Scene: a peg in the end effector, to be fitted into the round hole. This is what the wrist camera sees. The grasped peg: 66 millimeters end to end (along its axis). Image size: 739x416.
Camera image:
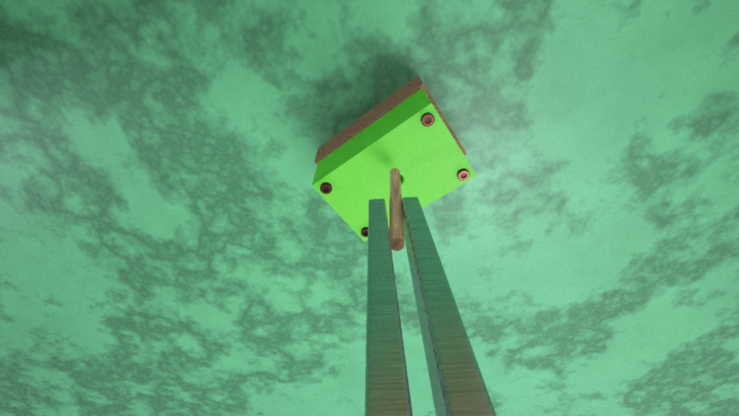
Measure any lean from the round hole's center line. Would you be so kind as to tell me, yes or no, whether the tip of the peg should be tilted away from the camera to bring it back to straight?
No
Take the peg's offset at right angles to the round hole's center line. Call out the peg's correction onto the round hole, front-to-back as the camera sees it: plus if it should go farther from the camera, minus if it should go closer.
+8.1 mm
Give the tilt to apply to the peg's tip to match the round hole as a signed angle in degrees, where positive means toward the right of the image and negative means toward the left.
-3°
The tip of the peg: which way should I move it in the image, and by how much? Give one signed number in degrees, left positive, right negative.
3°
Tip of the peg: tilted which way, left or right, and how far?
3° to the right
